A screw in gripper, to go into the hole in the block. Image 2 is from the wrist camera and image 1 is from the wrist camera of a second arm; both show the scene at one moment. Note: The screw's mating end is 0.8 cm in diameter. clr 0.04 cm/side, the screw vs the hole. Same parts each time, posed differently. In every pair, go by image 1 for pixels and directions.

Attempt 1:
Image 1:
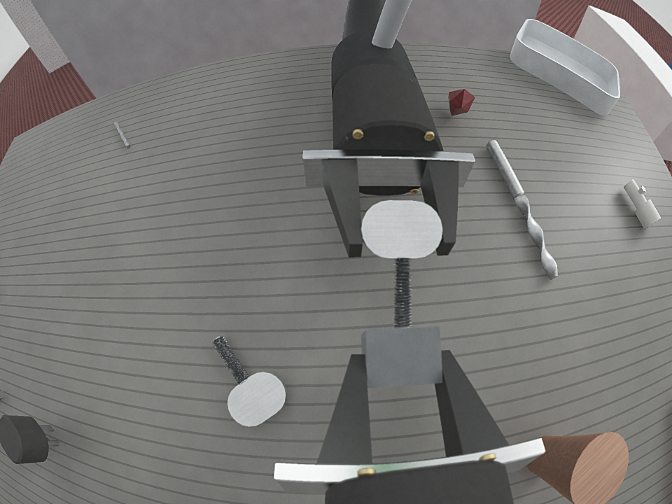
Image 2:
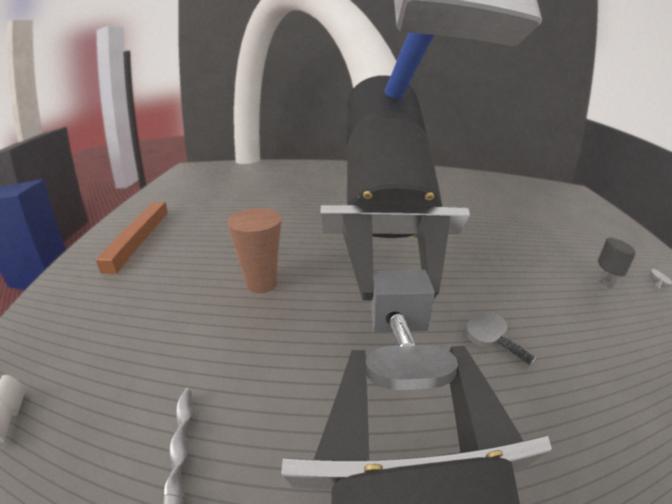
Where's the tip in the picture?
(402, 327)
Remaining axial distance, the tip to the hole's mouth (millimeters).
1.6 mm

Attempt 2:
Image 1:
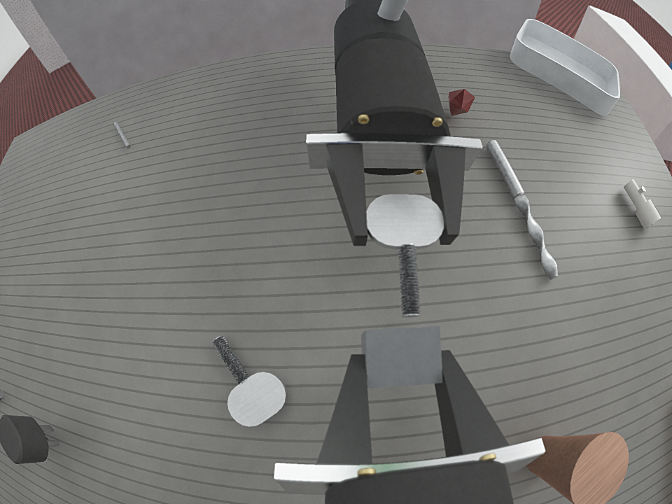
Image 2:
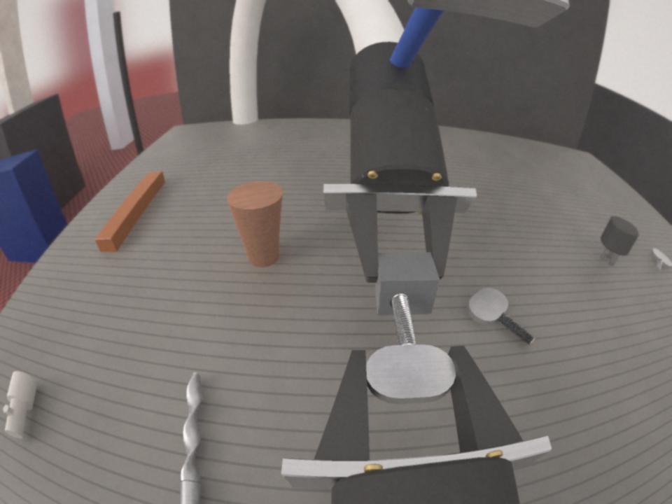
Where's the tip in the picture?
(411, 316)
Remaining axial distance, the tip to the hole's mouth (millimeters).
5.1 mm

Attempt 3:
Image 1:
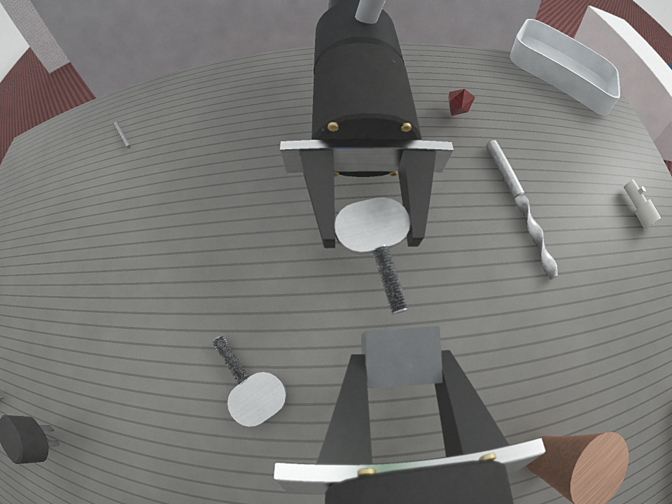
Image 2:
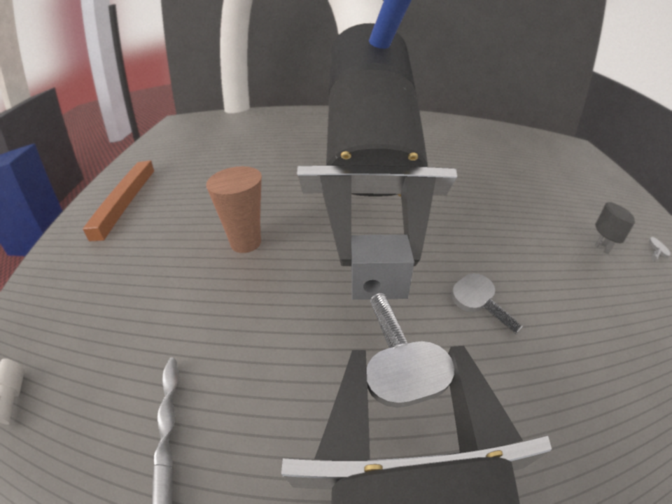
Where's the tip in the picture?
(400, 312)
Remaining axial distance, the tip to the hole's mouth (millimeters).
8.1 mm

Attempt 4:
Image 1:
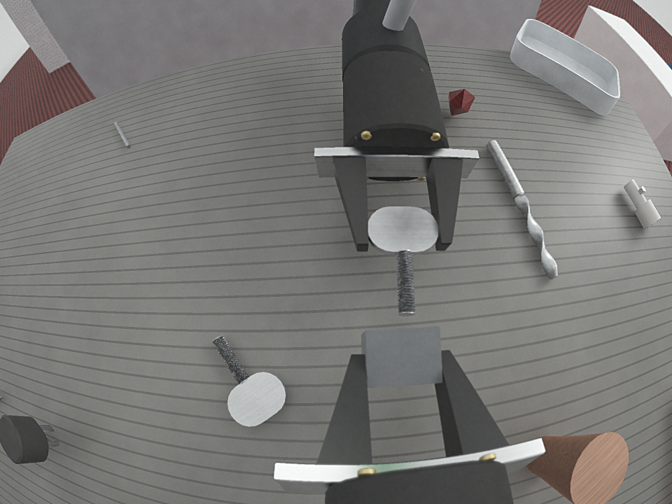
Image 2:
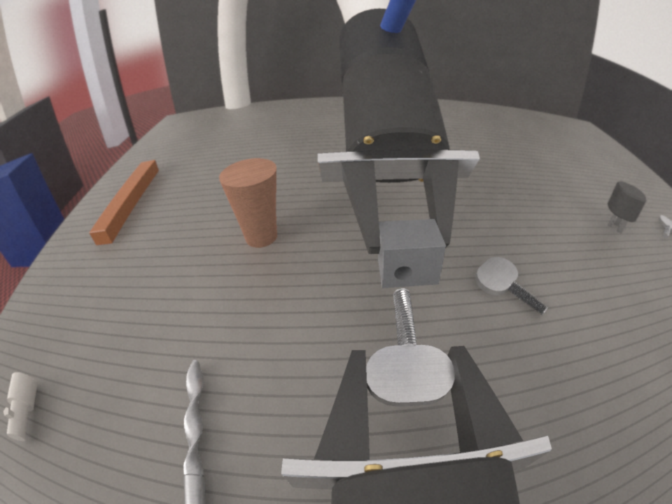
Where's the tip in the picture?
(406, 314)
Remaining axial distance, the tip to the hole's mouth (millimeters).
7.5 mm
